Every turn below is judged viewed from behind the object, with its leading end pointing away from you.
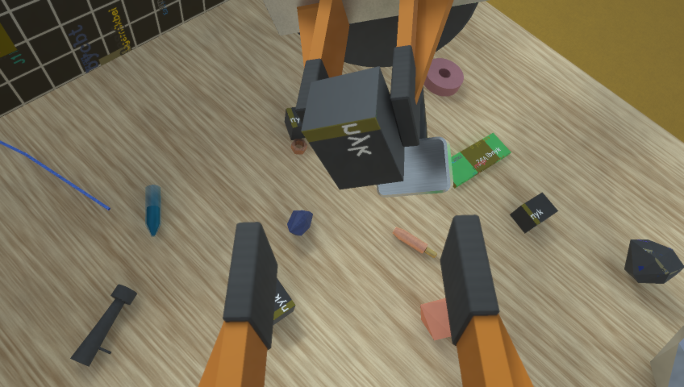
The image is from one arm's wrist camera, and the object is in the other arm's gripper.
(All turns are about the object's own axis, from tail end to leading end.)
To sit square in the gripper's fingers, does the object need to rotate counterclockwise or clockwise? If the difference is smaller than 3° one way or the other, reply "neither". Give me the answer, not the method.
Counterclockwise
